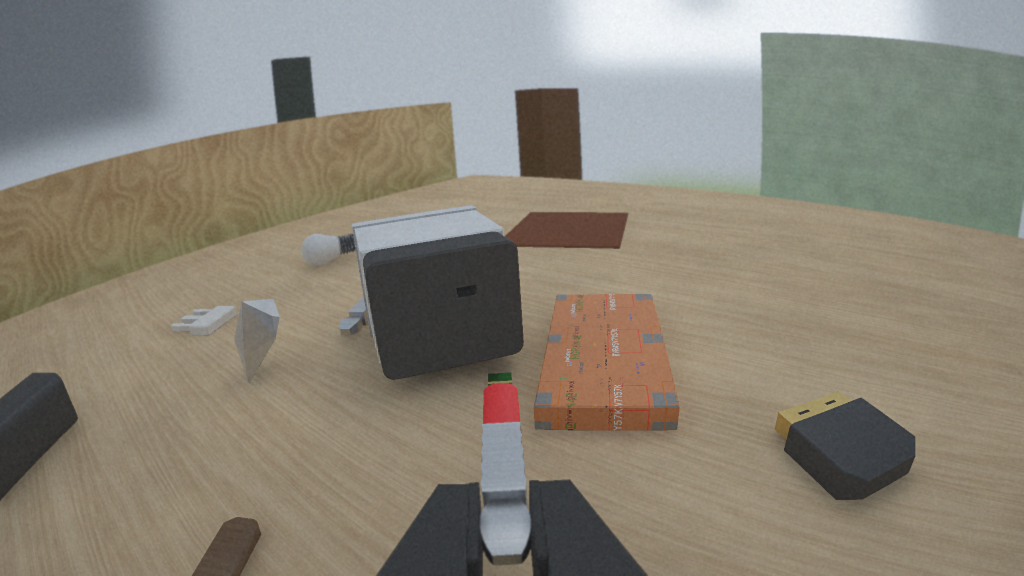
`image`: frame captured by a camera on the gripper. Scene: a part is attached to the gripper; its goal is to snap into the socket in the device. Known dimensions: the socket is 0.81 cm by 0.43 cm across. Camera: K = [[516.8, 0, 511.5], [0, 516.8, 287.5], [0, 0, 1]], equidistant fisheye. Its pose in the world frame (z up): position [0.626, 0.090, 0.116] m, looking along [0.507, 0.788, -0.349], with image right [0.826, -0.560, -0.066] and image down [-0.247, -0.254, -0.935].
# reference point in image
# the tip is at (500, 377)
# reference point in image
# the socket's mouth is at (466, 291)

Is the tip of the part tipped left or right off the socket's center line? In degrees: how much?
Right, 17 degrees
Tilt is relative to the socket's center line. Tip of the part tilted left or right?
Right
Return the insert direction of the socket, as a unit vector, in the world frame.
[0.25, 0.97, 0.00]
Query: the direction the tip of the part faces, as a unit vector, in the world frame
[0.53, 0.85, -0.03]
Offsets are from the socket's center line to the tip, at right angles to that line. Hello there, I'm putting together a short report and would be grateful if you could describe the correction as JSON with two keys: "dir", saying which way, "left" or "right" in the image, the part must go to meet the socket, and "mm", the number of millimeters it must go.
{"dir": "right", "mm": 2}
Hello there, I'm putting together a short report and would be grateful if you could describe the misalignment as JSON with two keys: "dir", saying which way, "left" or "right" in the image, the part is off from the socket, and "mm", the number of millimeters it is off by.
{"dir": "left", "mm": 2}
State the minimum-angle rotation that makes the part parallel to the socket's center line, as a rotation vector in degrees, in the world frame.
[2, 0, 17]
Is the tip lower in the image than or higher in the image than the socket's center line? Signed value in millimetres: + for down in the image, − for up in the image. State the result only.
13
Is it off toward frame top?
No
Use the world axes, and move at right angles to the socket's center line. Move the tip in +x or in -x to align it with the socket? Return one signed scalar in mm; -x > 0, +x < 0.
-3
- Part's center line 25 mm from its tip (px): (501, 418)
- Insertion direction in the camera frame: [-0.33, -0.31, 0.89]
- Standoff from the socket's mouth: 51 mm
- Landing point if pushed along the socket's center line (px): (462, 322)
